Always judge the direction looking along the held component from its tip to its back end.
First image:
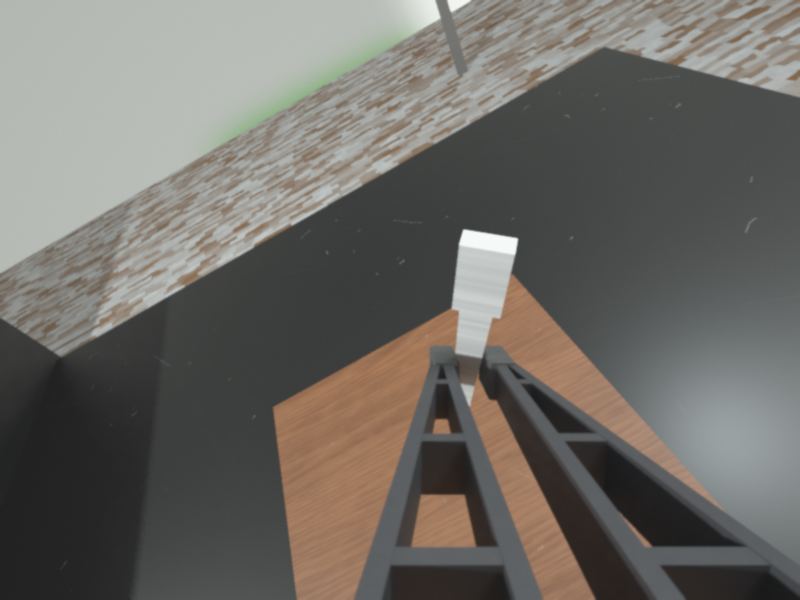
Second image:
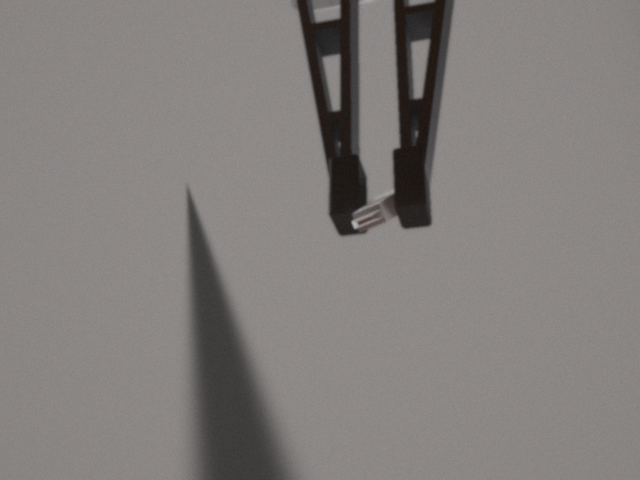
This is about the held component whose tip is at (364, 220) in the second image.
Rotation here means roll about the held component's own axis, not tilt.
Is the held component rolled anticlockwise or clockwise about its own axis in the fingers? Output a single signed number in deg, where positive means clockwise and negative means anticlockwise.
-16
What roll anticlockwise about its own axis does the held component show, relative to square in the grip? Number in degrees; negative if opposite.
16
